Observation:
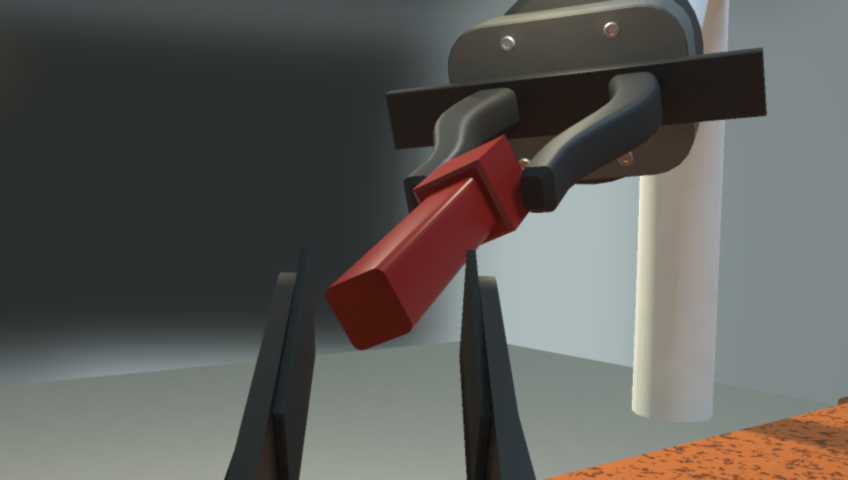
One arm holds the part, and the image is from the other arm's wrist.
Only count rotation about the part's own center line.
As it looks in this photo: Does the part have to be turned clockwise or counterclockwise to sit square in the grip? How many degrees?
Clockwise, 19 degrees
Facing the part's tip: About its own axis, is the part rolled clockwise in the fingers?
No
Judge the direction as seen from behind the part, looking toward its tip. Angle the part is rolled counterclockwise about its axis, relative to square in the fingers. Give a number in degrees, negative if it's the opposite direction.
-19
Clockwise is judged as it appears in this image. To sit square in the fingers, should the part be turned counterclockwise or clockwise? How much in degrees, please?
Clockwise, 19 degrees
